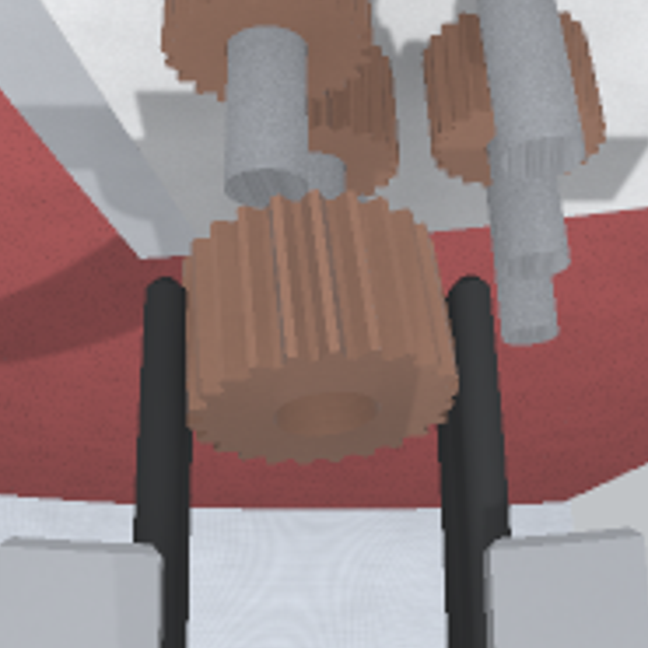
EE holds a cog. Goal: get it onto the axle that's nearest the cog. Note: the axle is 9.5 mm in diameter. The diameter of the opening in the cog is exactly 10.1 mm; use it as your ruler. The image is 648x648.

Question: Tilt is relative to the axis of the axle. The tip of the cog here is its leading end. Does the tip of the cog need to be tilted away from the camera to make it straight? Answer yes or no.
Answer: no
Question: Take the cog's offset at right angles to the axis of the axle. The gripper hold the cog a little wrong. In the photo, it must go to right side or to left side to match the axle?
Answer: Left side
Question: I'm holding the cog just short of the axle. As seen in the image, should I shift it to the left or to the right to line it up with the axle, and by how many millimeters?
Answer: To the left, 4.5 mm
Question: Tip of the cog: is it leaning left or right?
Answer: Left.
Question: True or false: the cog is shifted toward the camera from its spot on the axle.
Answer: True
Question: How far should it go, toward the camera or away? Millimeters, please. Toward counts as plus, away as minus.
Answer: -3.7 mm
